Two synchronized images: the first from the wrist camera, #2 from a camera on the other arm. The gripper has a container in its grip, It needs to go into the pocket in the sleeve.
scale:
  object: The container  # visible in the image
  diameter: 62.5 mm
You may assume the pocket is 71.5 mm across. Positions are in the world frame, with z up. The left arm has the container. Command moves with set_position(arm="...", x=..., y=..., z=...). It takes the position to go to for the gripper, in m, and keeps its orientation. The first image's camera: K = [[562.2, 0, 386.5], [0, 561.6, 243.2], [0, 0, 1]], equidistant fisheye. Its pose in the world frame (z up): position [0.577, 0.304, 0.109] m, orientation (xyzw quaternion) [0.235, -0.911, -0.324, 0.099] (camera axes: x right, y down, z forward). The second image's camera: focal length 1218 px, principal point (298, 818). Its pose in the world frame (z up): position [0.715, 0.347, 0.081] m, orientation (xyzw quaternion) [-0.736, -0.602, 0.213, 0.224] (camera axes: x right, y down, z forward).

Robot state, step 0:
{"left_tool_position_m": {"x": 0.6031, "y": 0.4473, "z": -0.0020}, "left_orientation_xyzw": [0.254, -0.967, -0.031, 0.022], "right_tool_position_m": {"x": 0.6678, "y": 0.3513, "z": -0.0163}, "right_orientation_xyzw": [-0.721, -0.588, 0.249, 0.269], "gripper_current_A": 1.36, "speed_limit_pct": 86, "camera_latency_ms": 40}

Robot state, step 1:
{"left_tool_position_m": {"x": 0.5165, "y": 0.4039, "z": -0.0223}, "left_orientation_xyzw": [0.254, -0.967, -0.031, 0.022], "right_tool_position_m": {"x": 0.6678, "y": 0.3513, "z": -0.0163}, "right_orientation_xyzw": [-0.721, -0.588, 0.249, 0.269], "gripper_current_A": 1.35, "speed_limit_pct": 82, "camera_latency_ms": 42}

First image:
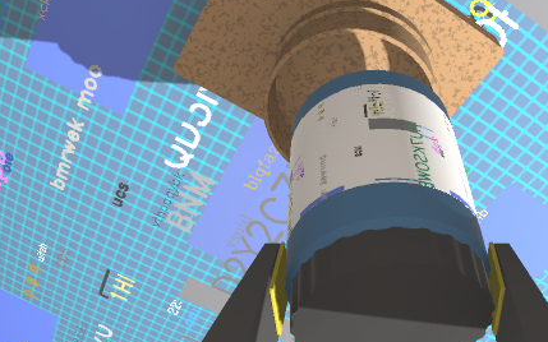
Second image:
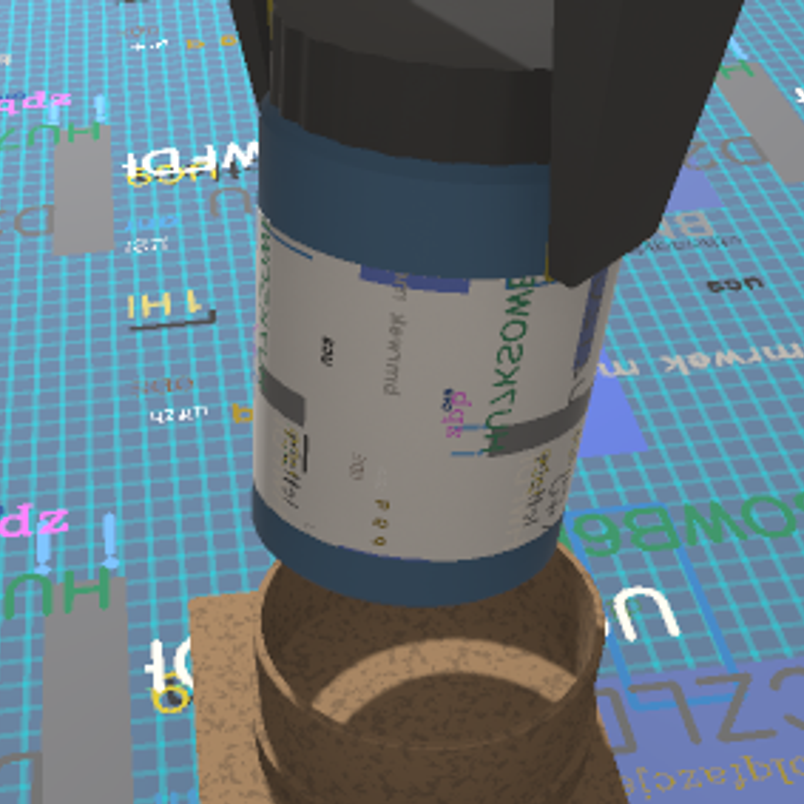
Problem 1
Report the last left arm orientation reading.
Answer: [0.254, -0.967, -0.031, 0.022]

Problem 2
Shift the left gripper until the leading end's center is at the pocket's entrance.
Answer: set_position(arm="left", x=0.5240, y=0.4078, z=-0.0412)
